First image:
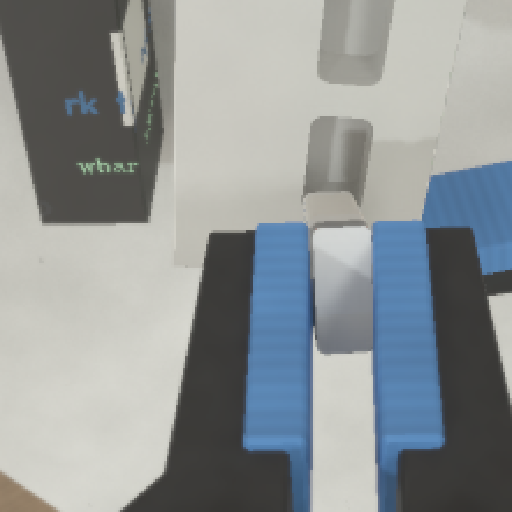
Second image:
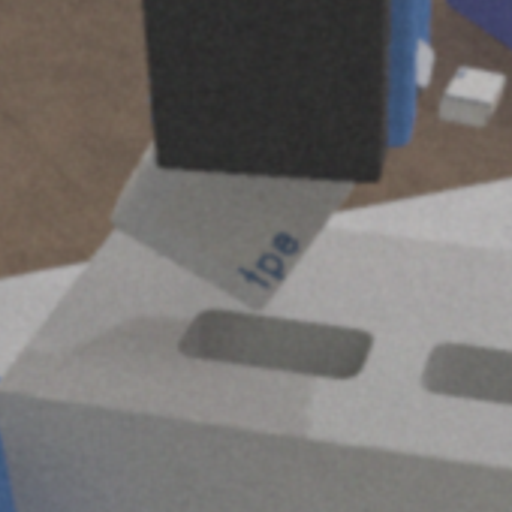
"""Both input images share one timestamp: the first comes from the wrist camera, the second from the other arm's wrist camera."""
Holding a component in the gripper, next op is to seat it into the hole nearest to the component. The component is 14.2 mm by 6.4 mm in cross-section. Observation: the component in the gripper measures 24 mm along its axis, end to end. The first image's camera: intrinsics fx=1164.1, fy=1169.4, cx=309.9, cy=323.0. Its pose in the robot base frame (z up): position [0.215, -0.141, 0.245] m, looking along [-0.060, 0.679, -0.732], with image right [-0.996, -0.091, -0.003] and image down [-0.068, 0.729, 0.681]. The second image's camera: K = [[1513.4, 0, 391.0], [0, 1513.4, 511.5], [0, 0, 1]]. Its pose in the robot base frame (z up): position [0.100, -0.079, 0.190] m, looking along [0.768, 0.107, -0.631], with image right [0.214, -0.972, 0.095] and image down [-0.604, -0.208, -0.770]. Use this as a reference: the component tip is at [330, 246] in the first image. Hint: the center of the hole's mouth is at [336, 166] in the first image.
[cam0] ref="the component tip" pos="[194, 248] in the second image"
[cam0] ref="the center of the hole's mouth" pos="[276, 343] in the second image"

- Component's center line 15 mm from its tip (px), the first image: [338, 272]
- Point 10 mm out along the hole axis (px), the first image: [337, 218]
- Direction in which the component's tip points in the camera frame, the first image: [-0.04, -0.26, 0.96]
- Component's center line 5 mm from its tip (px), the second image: [223, 205]
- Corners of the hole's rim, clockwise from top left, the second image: [201, 306], [378, 331], [356, 382], [171, 354]
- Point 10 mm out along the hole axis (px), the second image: [274, 236]
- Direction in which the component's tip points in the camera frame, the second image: [-0.54, 0.58, 0.61]
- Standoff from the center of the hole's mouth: 7.8 mm
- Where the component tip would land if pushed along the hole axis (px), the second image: [199, 330]
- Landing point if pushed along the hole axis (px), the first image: [329, 206]

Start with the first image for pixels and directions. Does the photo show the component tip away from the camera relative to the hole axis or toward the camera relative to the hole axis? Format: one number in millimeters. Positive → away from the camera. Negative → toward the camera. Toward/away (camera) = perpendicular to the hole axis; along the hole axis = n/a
6.8

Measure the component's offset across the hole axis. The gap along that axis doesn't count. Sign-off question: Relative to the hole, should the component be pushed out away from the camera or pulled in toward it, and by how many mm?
In toward the camera, 6.8 mm

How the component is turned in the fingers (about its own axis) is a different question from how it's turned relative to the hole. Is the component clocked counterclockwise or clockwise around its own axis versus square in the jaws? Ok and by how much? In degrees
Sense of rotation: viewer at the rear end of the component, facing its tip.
1° counterclockwise

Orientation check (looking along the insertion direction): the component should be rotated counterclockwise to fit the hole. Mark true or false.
False

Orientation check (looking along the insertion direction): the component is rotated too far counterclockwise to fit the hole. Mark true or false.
True

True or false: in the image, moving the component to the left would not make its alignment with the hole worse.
False

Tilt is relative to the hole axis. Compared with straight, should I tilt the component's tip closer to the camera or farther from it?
Closer to the camera.

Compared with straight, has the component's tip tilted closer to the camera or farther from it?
Farther from the camera.

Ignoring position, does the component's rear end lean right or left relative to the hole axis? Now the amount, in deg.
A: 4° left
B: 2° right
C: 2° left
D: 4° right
D
